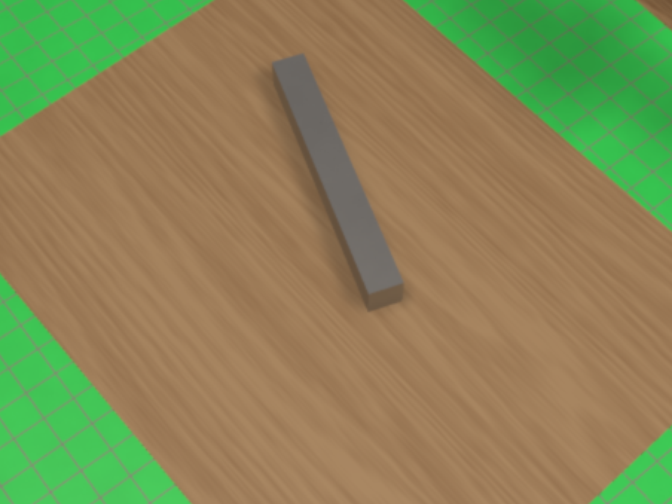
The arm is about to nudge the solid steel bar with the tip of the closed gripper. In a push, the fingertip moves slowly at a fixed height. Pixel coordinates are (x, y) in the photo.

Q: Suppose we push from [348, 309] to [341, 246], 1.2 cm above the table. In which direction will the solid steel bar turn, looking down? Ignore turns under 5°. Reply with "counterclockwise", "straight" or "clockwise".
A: straight
